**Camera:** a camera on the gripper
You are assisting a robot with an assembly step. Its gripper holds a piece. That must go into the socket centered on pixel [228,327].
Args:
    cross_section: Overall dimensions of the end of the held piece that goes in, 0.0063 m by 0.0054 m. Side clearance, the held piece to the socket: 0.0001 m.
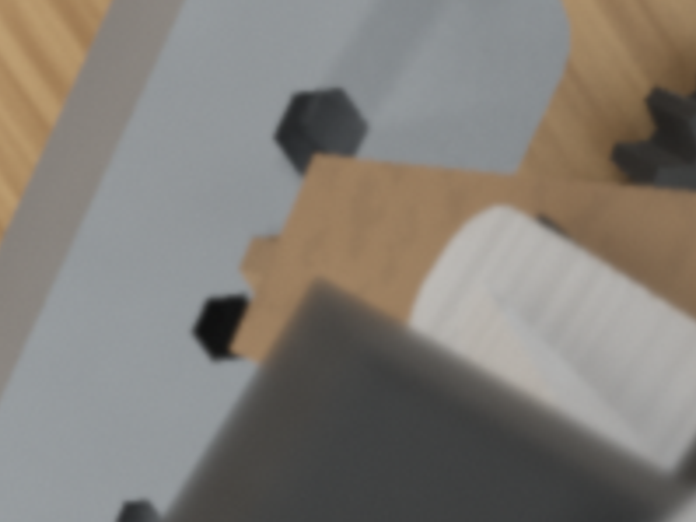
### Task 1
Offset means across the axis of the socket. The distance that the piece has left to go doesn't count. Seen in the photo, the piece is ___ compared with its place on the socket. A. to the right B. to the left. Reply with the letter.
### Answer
A

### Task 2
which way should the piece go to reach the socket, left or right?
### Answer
left

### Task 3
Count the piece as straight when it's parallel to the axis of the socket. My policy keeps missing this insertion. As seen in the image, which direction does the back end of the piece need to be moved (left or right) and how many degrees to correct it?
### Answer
Left, 6 degrees

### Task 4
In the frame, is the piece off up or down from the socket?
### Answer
up

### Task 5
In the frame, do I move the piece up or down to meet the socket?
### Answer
down

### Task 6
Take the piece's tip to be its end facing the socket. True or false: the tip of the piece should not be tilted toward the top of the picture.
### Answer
False

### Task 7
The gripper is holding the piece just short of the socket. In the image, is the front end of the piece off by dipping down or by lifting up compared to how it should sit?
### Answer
down
